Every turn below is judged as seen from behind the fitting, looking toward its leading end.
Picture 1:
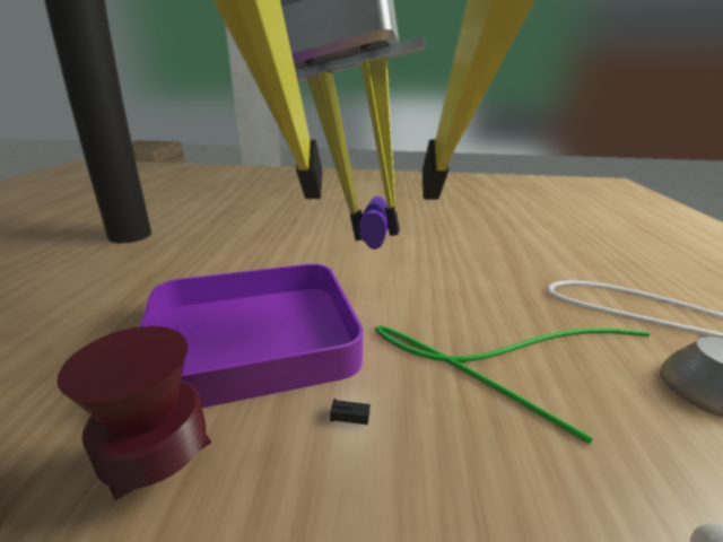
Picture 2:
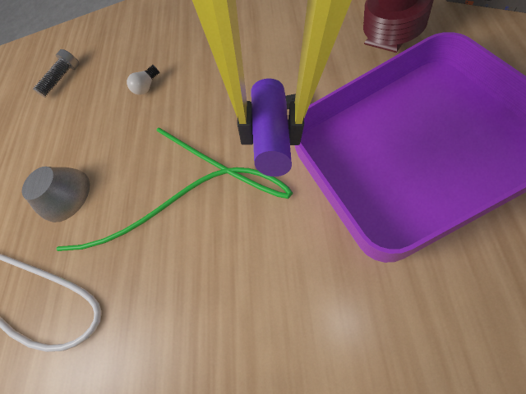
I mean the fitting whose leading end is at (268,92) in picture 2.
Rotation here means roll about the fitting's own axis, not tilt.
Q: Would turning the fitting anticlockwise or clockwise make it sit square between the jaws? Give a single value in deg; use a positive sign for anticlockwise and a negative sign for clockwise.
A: -9
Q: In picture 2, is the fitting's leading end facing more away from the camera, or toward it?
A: away
